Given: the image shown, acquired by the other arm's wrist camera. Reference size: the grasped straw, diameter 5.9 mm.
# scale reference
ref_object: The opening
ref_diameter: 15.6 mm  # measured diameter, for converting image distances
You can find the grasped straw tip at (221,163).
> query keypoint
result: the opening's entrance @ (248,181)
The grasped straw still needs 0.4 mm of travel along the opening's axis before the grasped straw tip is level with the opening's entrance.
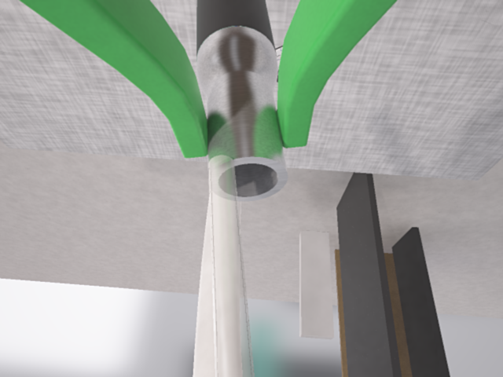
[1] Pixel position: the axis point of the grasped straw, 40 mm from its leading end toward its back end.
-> (233,348)
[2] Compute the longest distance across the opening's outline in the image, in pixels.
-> 60 px
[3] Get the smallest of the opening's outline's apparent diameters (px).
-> 33 px
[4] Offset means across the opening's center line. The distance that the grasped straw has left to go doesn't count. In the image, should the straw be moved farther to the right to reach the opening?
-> Yes
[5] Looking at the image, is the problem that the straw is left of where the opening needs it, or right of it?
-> It's left of it.
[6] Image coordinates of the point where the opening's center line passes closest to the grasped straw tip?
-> (248,182)
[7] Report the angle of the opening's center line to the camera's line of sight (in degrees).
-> 57°
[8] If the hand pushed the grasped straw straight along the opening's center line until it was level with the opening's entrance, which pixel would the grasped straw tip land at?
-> (221,162)
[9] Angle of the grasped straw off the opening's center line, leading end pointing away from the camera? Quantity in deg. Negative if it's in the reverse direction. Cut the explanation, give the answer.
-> 5
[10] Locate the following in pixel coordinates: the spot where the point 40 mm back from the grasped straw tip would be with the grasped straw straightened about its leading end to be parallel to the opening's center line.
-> (230,352)
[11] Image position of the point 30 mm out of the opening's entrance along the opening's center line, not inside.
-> (259,299)
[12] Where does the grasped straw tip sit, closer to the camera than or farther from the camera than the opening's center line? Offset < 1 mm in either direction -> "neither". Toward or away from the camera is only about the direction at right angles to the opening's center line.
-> closer
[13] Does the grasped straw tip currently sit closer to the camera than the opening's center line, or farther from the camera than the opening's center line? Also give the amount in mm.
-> closer, 8.9 mm
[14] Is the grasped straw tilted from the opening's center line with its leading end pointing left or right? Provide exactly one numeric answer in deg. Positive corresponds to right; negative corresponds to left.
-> -1
